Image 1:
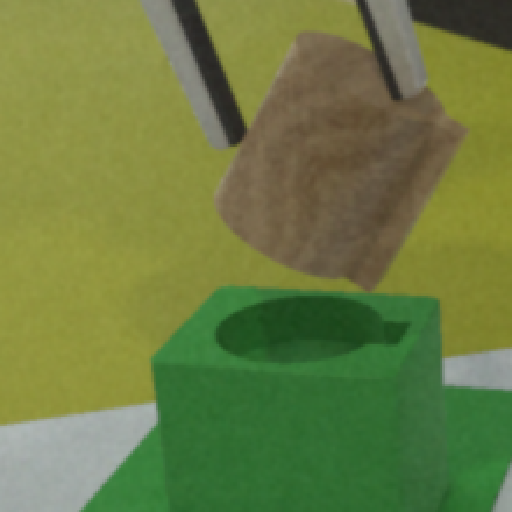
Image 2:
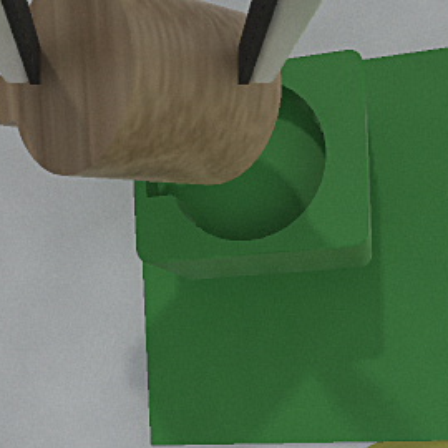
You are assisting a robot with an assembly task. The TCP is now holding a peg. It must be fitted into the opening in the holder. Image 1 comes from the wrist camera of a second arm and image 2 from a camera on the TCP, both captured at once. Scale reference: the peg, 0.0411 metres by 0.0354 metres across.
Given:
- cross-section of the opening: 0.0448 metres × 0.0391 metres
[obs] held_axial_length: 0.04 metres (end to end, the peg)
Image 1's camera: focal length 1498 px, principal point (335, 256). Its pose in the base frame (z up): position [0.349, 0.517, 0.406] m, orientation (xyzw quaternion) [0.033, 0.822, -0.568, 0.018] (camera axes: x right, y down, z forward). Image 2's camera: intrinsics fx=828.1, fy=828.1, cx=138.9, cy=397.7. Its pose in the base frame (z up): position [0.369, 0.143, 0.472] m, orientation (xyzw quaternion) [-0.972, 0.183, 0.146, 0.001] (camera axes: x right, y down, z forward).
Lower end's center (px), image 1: (286, 230)
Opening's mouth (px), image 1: (299, 327)
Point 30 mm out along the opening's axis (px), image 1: (289, 204)
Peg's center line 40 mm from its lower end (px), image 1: (371, 76)
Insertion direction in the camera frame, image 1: [0.07, 0.93, 0.35]
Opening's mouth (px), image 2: (244, 160)
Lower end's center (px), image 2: (214, 99)
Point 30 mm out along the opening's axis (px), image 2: (220, 128)
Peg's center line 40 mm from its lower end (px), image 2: (66, 75)
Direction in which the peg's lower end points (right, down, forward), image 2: [0.73, -0.13, 0.67]
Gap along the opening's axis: 27 mm
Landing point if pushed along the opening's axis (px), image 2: (236, 131)
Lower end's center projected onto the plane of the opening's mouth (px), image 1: (296, 340)

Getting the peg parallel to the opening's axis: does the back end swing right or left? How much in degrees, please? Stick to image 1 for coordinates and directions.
Left, 30°

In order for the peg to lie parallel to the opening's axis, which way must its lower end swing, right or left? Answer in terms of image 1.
Right

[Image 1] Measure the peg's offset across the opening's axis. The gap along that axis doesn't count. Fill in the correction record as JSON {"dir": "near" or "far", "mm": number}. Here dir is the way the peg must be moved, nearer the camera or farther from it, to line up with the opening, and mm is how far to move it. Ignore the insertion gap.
{"dir": "far", "mm": 7}

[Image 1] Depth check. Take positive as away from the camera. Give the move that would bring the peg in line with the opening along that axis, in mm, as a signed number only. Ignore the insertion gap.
+7

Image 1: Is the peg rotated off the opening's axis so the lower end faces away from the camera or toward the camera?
Away

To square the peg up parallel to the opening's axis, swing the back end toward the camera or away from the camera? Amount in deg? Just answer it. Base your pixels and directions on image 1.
Away, 7°

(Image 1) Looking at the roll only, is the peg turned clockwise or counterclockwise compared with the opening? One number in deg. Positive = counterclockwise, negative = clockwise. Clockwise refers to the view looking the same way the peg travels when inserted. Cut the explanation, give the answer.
-2

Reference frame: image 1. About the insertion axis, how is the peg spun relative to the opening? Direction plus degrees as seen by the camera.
CW 2°

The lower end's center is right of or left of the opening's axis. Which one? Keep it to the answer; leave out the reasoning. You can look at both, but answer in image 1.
Left

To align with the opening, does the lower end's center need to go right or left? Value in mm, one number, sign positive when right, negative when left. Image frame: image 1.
1

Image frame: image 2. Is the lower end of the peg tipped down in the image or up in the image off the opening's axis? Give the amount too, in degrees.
Up, 5°

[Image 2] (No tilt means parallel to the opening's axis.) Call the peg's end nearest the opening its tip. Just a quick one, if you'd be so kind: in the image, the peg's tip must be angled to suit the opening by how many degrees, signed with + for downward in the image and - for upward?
+5°
